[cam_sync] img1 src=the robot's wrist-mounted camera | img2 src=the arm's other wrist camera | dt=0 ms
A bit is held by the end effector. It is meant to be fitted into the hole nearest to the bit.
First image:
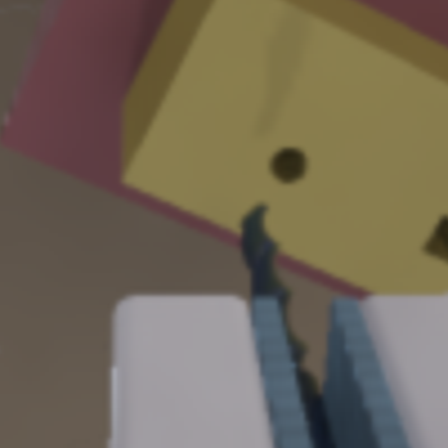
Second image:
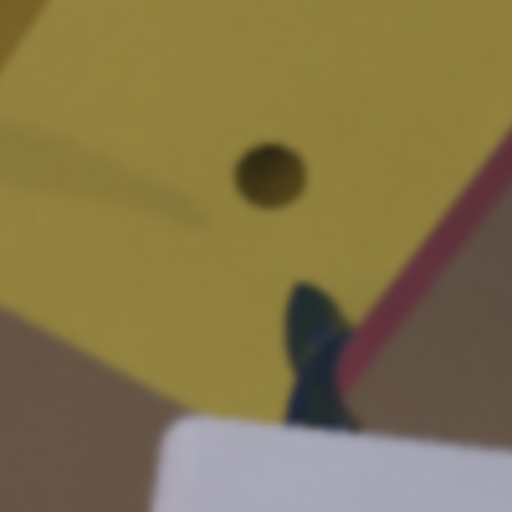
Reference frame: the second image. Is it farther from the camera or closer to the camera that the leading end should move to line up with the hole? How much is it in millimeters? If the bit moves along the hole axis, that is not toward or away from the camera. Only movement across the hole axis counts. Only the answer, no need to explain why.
5 mm closer
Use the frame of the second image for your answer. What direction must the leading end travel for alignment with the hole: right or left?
Left
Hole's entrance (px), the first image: (288, 165)
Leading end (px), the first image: (253, 216)
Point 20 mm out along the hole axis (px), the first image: (311, 232)
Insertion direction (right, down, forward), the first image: [0.00, -0.40, 0.91]
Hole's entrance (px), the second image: (270, 176)
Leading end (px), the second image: (319, 306)
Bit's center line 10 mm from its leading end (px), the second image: (321, 390)
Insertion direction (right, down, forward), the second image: [-0.03, -0.51, 0.86]
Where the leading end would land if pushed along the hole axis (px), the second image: (317, 250)
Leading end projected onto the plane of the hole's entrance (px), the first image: (248, 193)
